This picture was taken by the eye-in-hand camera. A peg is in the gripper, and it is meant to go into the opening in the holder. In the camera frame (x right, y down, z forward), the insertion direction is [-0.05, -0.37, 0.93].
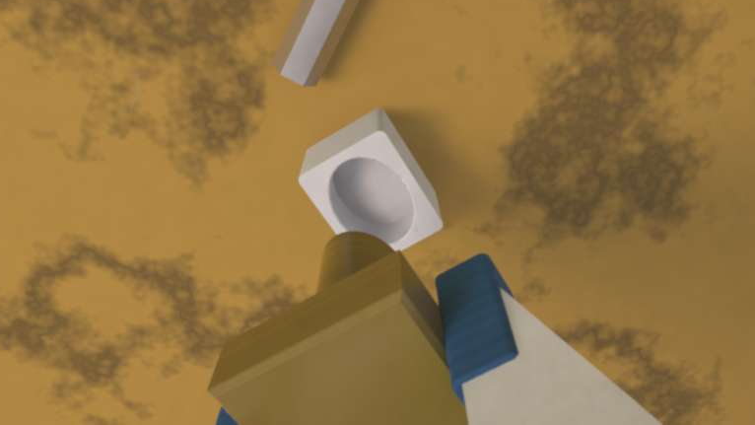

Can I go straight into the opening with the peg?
Yes. It's lined up and straight, so guide it straight in.
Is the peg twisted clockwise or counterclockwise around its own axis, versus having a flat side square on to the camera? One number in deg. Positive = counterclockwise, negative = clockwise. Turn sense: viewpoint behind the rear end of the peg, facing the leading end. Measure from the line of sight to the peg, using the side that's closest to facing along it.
33
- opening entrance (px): [372, 203]
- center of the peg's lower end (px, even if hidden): [367, 275]
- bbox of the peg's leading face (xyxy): [324, 232, 408, 316]
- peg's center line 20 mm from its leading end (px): [365, 339]
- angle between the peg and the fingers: 0°
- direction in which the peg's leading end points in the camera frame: [-0.04, -0.37, 0.93]
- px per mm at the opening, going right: 3.9
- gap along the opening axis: 32 mm
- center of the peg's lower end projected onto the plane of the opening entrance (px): [368, 205]
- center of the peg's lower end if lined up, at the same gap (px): [372, 272]
